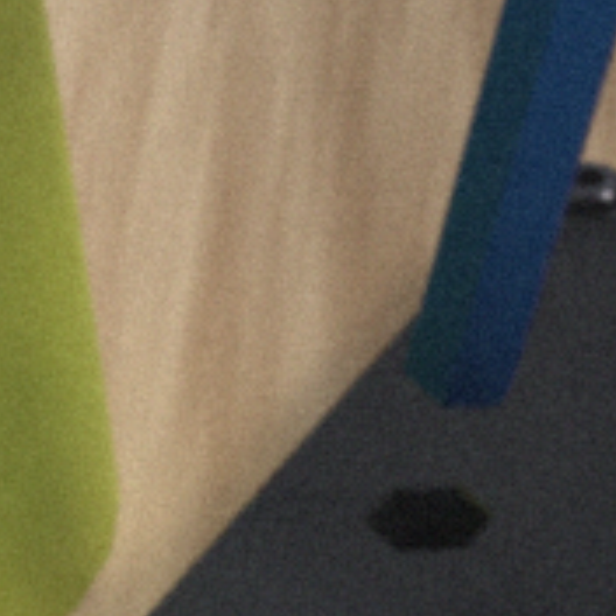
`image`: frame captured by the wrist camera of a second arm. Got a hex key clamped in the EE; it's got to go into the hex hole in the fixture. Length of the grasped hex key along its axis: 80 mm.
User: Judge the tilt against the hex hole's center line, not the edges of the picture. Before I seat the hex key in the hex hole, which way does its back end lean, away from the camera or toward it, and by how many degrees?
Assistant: Toward the camera, by 13.1 degrees.

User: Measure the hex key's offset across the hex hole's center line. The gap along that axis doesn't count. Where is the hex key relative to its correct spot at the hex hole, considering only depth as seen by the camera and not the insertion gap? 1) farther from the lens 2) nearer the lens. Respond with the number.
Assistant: 2

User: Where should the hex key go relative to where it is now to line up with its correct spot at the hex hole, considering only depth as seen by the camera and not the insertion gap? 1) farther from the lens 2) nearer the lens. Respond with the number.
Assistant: 1

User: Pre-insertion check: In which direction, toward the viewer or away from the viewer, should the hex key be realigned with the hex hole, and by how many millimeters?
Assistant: Away from the viewer, 1.0 mm

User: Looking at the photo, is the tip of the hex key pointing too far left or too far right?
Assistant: It's pointing too far left.

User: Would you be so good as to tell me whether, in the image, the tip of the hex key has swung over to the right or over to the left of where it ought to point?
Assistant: It has swung 10.8° over to the left.

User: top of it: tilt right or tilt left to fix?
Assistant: left

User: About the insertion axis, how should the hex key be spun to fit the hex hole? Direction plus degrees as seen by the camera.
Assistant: CW 8.8°

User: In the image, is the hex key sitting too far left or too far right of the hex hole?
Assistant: Right
